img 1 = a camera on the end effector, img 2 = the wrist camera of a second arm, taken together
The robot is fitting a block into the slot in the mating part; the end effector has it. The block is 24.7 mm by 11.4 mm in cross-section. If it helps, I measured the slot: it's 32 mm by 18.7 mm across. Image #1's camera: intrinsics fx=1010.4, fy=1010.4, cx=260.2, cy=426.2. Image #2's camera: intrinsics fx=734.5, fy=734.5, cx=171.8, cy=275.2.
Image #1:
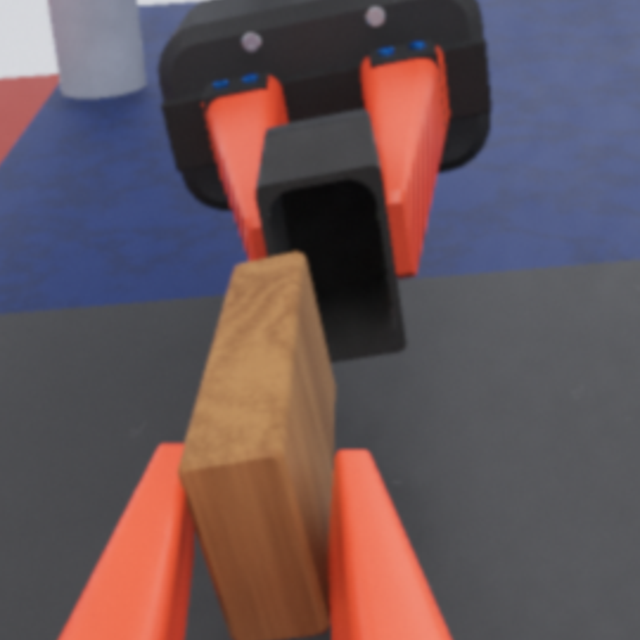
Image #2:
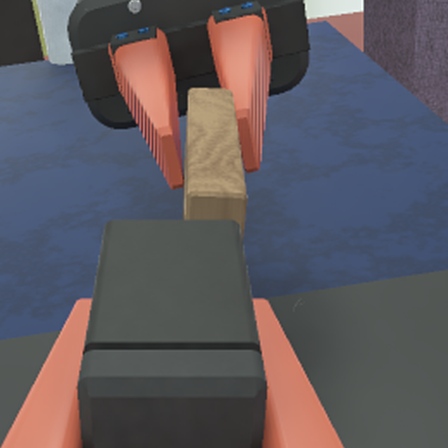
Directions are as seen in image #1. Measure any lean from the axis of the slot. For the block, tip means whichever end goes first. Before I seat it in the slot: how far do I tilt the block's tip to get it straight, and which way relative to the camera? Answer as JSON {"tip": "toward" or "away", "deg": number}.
{"tip": "toward", "deg": 2}

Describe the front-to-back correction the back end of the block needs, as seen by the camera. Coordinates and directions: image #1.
Leaning away from the camera

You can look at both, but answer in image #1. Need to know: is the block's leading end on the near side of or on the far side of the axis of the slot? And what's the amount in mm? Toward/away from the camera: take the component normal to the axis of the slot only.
1.2 mm to the far side

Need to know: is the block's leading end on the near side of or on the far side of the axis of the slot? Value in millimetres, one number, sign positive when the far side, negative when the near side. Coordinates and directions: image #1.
1.2

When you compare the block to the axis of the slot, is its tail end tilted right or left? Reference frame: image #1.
left

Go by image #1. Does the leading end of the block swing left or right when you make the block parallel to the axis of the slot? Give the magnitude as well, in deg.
2° left

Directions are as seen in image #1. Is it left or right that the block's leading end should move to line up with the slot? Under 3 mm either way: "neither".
right

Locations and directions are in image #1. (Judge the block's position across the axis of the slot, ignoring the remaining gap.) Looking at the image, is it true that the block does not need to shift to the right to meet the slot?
No

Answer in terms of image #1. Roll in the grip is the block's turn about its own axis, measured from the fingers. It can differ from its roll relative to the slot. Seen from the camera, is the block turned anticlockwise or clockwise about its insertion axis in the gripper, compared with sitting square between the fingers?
Anticlockwise

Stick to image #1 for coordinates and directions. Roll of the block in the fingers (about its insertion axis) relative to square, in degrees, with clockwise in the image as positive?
-15°

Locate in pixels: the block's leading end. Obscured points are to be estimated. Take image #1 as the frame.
(285, 329)

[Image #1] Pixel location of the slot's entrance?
(333, 272)

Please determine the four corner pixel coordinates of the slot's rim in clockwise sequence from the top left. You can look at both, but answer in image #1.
(263, 194), (373, 174), (398, 344), (297, 361)

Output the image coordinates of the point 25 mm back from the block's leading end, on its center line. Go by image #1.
(276, 402)

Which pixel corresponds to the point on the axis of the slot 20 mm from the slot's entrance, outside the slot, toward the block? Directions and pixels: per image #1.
(335, 319)

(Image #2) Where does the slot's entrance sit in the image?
(172, 311)

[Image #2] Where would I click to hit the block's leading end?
(212, 250)

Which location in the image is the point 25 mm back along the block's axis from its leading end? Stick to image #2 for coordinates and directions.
(210, 193)

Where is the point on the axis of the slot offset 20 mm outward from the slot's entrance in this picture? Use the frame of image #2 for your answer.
(172, 254)

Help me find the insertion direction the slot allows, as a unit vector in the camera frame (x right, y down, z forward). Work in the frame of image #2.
[0.00, 0.52, -0.86]

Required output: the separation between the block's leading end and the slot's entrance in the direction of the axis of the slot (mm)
21.1

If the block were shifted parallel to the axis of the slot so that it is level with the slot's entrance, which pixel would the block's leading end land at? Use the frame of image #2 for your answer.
(218, 310)

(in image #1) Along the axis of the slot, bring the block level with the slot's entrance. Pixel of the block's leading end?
(288, 278)
